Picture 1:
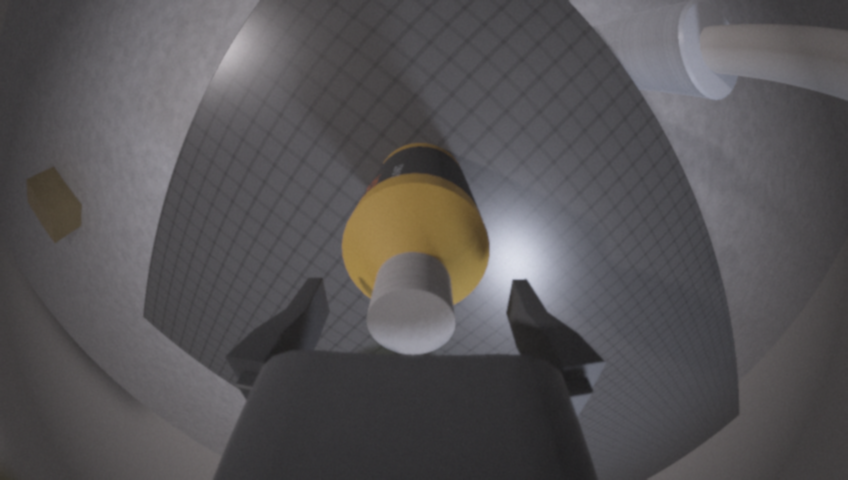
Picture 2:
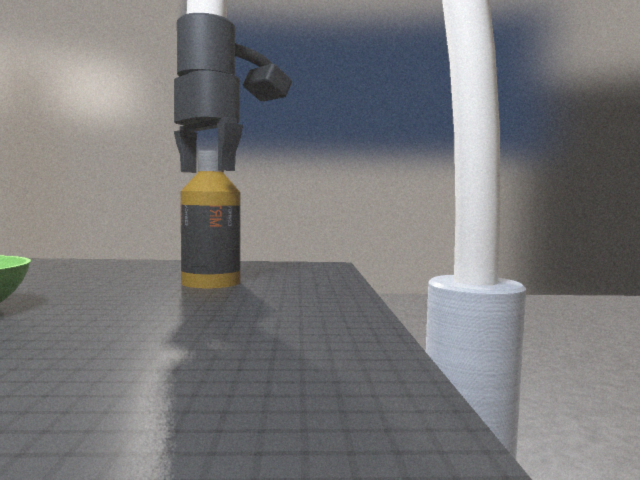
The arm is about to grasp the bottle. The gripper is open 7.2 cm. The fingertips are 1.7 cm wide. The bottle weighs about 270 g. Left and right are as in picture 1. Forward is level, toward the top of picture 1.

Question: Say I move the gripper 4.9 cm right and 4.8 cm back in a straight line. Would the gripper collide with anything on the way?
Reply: No.
